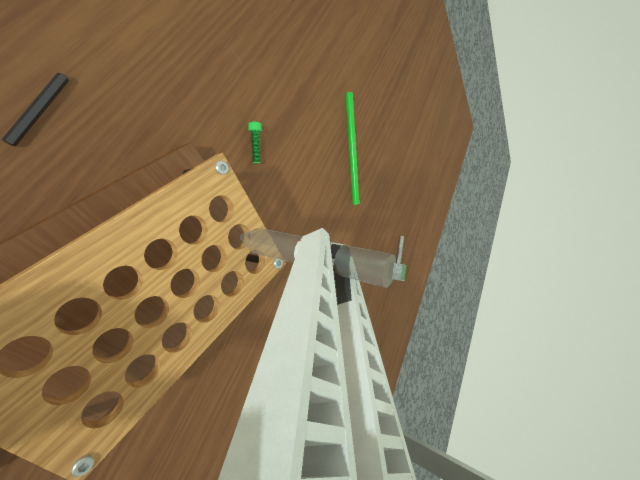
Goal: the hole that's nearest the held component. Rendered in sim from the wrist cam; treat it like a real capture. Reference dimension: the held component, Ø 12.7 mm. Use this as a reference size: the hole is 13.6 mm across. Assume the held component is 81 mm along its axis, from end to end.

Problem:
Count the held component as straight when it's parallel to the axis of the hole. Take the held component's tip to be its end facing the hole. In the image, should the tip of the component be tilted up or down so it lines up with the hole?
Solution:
down

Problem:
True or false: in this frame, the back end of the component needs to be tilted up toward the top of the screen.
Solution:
True

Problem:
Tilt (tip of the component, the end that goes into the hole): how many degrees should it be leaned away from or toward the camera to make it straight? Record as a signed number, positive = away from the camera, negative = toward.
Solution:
8°

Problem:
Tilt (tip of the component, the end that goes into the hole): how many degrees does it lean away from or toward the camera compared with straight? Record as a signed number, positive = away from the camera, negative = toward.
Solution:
-8°

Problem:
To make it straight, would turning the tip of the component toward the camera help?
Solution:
No
